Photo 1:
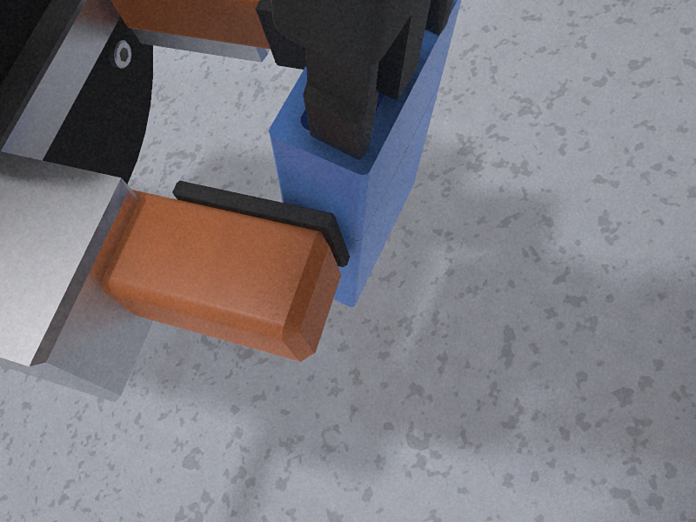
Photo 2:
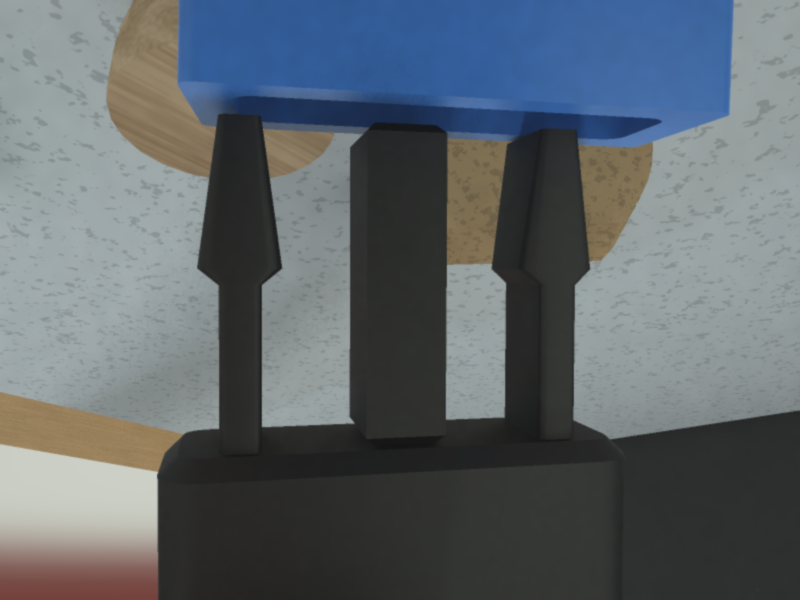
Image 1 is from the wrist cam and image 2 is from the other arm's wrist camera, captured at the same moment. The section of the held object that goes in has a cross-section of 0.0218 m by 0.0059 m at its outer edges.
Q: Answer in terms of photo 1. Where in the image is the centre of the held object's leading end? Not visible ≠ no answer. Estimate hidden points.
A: (381, 75)
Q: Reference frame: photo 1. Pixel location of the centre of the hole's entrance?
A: (372, 52)
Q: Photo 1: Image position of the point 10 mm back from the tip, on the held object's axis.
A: (389, 8)
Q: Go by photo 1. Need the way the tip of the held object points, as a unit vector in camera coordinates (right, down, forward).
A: [-0.02, 0.35, 0.94]
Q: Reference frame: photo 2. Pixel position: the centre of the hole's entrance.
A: (446, 120)
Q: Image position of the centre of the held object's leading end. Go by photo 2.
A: (396, 131)
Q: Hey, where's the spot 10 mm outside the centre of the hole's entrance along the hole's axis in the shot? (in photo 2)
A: (441, 304)
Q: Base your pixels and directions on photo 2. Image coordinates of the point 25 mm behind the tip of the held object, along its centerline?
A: (394, 567)
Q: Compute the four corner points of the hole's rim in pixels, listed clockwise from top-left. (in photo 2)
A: (230, 94), (670, 119), (616, 140), (239, 120)
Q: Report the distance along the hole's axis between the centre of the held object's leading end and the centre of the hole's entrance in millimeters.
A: 0.4 mm
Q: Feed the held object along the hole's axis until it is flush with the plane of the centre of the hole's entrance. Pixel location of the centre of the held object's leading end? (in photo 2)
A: (396, 125)
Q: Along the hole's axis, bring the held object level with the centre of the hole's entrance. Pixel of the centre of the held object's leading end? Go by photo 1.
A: (381, 77)
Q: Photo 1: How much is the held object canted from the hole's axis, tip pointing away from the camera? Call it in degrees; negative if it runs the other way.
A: -1
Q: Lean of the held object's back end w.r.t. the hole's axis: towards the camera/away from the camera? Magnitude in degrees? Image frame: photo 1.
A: Away, 1 degree
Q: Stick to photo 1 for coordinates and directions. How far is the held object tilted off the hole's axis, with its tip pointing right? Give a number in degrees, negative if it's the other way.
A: 0
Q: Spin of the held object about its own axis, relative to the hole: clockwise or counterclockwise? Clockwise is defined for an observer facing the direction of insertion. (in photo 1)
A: Clockwise
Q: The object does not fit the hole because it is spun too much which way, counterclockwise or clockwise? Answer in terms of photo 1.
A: clockwise
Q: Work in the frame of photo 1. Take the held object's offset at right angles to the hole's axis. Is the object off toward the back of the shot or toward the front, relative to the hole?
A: Toward the front
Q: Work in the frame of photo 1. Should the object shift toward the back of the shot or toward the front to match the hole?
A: Toward the back
